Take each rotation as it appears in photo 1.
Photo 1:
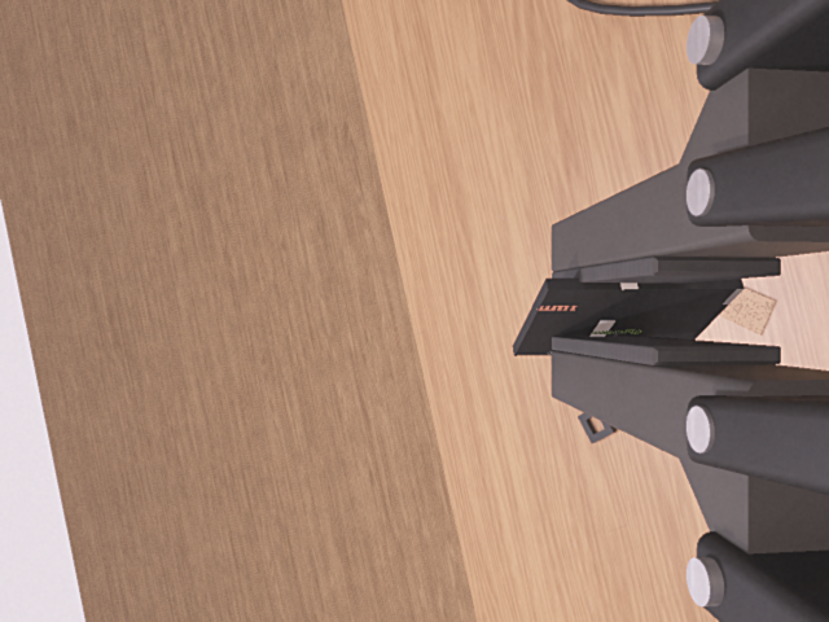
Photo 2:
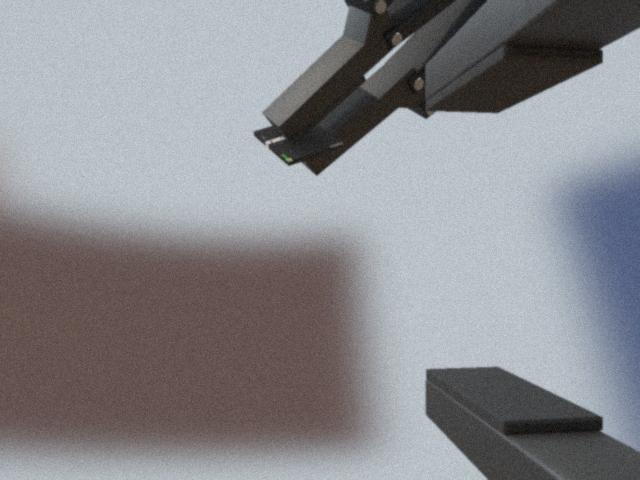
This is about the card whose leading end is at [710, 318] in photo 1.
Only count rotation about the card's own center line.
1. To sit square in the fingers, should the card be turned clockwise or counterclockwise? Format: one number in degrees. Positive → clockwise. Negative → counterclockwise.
28
